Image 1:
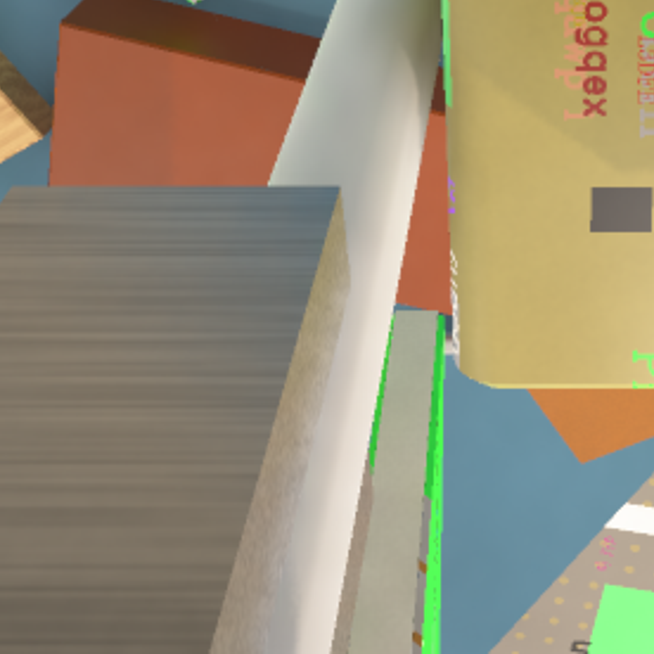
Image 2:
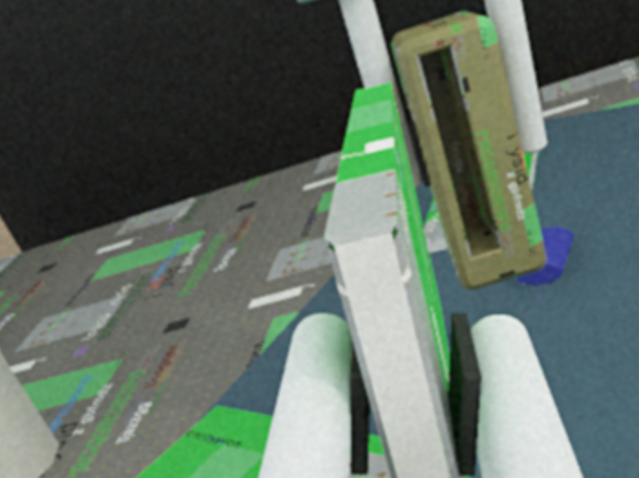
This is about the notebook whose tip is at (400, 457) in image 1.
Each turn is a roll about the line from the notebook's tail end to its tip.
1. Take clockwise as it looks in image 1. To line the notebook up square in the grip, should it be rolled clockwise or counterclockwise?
Counterclockwise
